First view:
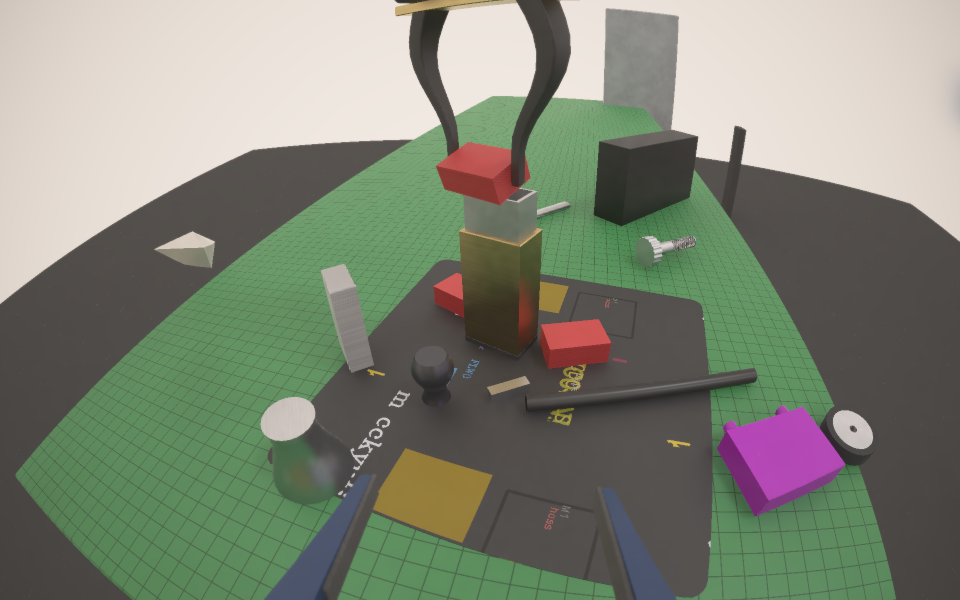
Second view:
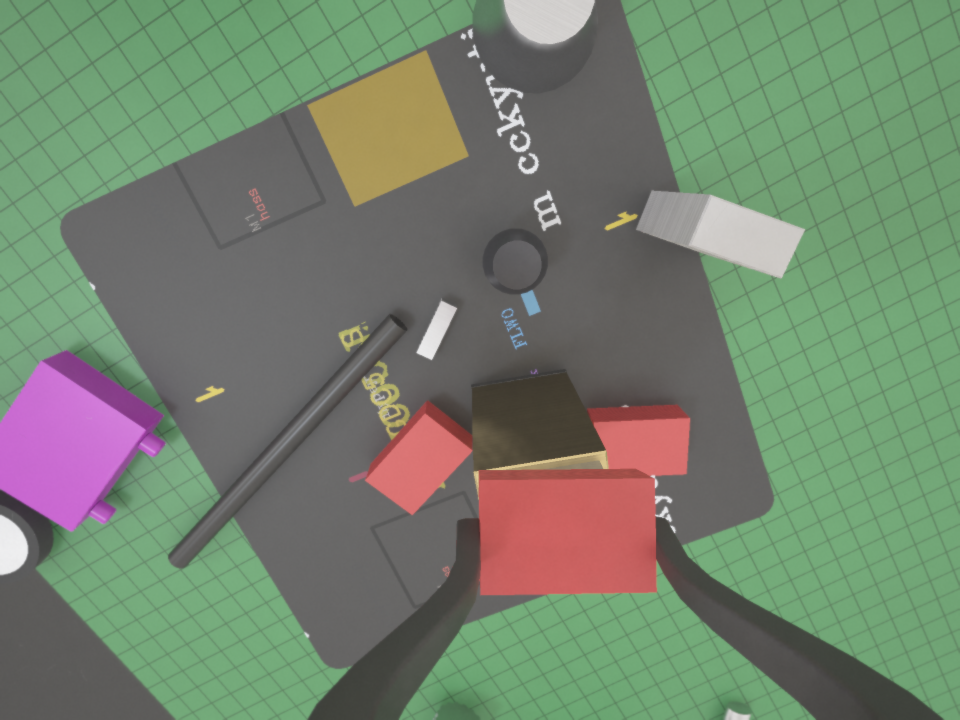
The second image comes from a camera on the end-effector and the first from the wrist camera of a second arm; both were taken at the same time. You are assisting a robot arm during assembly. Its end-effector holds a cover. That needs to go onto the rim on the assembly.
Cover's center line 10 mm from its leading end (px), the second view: [563, 529]
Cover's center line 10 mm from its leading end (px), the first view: [482, 169]
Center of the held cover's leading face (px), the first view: [486, 184]
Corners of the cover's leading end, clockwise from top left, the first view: [444, 190], [475, 165], [530, 178], [500, 205]
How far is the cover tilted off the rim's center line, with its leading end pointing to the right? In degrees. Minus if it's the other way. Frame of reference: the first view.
12.7
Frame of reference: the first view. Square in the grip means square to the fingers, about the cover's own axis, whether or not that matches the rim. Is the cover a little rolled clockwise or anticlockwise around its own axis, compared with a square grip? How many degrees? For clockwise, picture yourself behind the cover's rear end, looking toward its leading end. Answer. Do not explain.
0.0 deg
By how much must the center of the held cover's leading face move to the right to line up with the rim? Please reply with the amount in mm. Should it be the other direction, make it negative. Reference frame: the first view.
7.6
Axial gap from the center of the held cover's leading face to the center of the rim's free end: 8.0 mm
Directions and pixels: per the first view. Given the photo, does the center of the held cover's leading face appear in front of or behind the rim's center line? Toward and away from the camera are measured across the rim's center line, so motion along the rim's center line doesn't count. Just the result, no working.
In front
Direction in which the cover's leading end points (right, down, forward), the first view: [0.25, 0.66, 0.71]
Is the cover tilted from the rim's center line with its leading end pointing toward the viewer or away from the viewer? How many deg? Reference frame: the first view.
14.0 deg away
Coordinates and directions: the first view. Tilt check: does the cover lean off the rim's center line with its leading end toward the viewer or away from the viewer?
Away
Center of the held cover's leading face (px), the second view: [557, 520]
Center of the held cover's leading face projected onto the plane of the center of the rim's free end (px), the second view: [553, 504]
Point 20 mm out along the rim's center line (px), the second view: [567, 591]
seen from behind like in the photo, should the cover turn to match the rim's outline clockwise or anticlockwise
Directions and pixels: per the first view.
anticlockwise
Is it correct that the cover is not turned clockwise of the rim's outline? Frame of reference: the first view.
No
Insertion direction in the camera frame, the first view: [0.03, 0.83, 0.55]
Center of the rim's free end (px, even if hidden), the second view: [556, 544]
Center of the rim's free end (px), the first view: [500, 191]
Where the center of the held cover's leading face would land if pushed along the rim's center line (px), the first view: [487, 197]
